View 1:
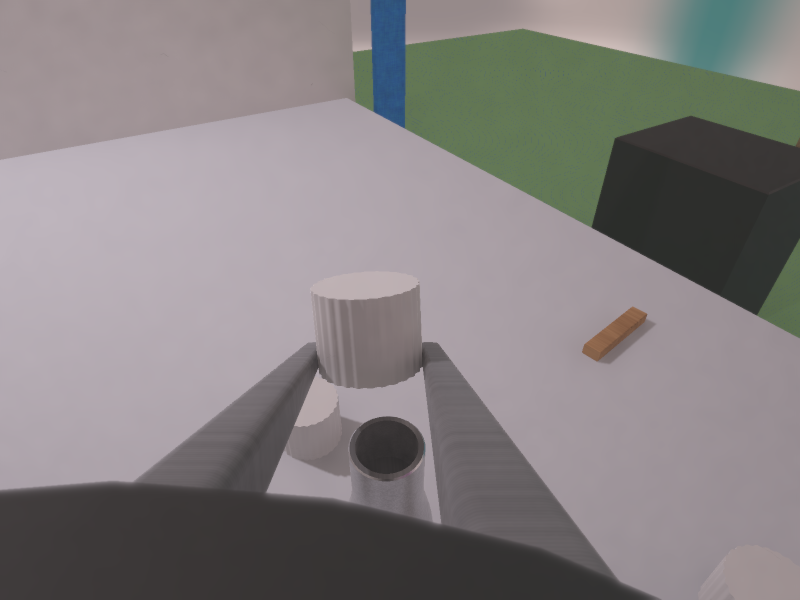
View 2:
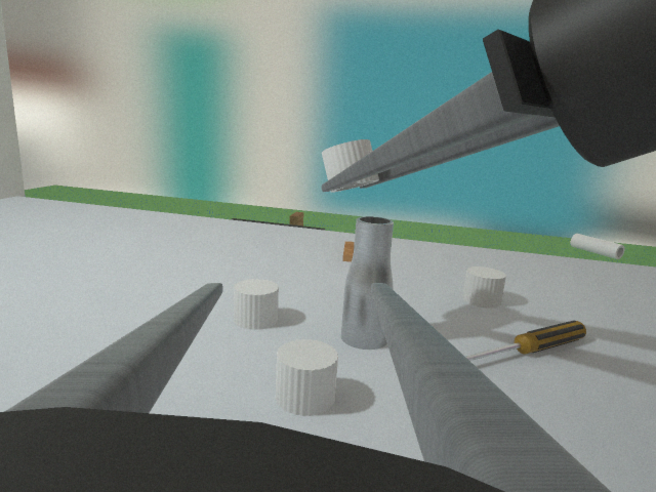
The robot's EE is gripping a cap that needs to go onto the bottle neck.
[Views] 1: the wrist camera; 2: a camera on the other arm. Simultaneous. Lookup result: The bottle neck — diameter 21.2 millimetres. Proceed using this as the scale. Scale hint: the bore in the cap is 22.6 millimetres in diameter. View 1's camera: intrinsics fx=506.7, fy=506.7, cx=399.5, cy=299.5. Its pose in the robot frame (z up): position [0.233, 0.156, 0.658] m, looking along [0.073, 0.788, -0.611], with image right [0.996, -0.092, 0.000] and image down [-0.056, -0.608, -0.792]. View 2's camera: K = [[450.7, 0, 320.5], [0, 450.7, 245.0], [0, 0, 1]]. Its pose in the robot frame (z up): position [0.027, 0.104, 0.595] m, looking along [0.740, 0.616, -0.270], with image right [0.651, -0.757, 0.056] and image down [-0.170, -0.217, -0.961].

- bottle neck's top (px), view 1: (386, 445)
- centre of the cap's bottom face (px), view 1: (371, 365)
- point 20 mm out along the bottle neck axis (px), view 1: (385, 396)
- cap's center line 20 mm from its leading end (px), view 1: (366, 294)
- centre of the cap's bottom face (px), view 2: (354, 186)
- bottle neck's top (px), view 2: (374, 220)
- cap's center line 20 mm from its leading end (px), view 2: (346, 151)
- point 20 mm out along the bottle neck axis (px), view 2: (378, 185)
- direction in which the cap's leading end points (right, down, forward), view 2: [0.23, 0.97, 0.04]
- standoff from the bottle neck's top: 17.7 mm
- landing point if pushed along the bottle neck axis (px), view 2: (352, 216)
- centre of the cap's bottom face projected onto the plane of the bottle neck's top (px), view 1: (373, 408)
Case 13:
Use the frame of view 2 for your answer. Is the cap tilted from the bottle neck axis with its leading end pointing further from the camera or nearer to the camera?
nearer
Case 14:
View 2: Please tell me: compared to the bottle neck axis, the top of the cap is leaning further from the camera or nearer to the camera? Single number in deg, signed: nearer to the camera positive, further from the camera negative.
-12
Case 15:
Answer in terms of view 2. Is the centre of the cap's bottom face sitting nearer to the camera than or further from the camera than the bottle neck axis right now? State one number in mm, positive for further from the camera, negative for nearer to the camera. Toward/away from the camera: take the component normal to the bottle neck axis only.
5.2
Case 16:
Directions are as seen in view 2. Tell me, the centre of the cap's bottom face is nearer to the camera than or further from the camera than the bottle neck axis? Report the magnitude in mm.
further, 5.2 mm
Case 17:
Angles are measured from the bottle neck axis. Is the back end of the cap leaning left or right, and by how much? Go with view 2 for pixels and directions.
Left, 18°
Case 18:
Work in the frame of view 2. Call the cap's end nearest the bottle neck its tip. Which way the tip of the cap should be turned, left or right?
It should be turned to the left.
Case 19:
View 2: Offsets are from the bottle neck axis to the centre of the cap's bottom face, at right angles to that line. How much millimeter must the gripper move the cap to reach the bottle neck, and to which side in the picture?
12.9 mm to the right
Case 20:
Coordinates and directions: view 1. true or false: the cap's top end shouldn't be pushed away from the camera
true
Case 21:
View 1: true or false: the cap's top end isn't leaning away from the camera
false
